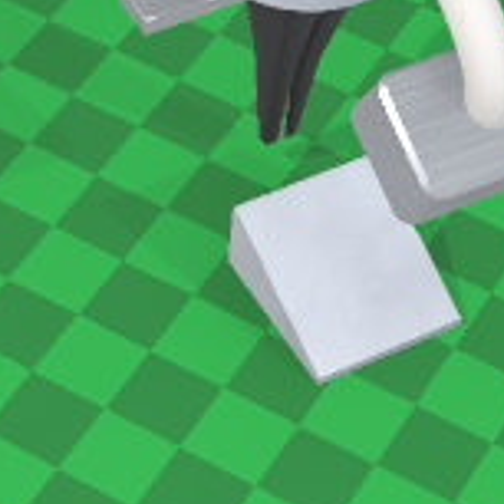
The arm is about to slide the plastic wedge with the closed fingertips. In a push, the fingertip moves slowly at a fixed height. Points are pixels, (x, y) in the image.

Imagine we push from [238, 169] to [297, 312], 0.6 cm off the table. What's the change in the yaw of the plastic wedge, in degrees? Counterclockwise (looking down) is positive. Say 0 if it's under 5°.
46
